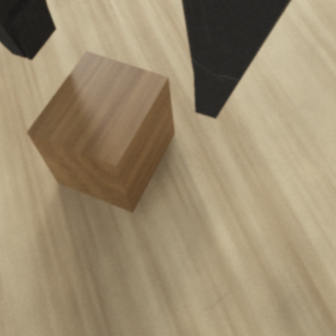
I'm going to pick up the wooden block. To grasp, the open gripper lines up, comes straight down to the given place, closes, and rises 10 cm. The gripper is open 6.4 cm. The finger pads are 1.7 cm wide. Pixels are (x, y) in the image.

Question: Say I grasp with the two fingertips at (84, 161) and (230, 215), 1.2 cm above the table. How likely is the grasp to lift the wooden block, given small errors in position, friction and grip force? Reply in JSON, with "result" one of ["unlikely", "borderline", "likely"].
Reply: {"result": "unlikely"}
